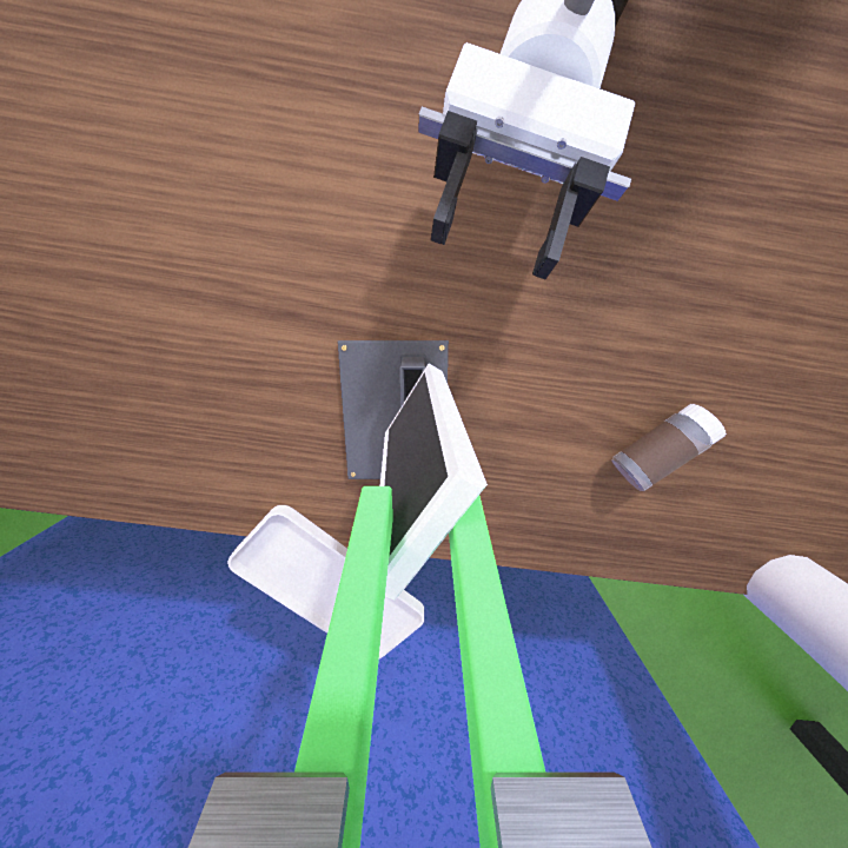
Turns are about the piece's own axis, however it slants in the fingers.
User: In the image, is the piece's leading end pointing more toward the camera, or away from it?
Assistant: Away
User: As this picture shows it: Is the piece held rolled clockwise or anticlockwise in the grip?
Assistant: Clockwise
